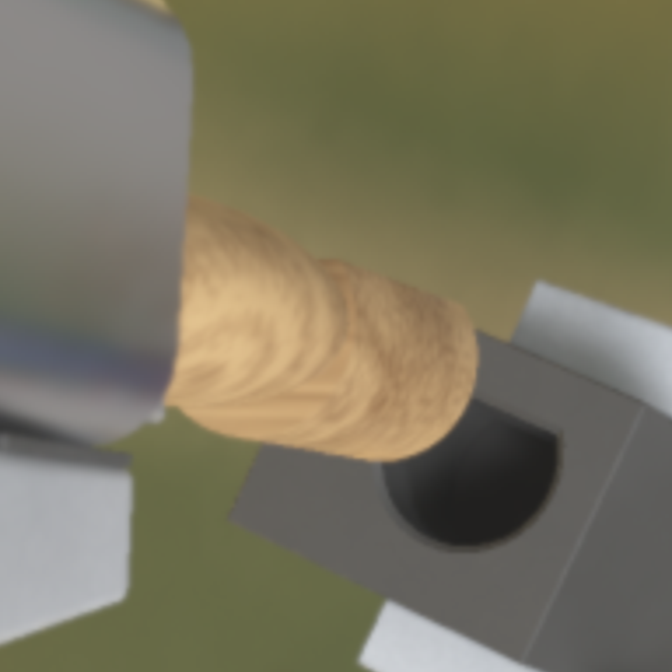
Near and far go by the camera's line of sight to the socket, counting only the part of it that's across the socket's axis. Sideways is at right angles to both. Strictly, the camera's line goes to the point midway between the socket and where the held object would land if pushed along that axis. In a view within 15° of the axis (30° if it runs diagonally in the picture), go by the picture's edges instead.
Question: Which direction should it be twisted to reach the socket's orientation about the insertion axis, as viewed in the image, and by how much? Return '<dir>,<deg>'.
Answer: clockwise,22

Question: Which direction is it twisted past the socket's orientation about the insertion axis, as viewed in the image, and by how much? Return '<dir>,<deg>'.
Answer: counterclockwise,22

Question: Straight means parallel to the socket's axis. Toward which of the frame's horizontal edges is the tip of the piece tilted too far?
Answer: Toward the top edge

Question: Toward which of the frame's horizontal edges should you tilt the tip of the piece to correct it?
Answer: Toward the bottom edge

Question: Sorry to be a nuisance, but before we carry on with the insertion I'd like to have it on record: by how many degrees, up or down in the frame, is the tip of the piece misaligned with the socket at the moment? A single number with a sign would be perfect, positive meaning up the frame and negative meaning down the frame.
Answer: +5°

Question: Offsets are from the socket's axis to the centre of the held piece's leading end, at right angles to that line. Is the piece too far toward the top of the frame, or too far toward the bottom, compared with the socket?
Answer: Too far toward the top

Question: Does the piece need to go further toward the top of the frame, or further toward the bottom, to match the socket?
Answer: Further toward the bottom

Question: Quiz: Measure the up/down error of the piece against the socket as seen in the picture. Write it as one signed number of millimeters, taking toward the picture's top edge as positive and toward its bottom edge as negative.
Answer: +3.4 mm
